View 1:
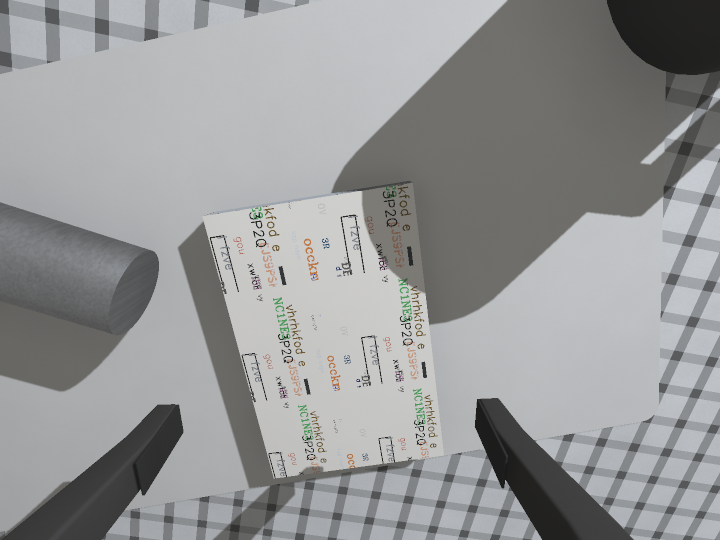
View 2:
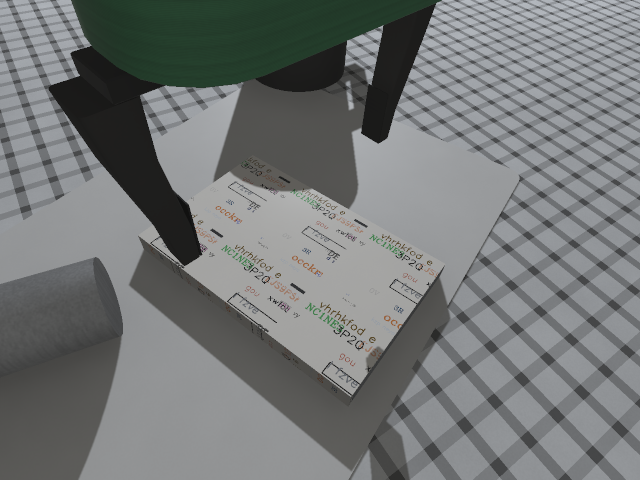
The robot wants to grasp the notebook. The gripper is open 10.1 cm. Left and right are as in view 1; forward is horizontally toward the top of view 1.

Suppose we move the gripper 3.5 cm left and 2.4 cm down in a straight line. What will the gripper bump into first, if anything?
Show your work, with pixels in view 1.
Path of the gripper's tip: (329, 415) to (244, 376)
Height above the table: 5.8 cm to 3.3 cm
Nothing is in the way.
Answer: Nothing
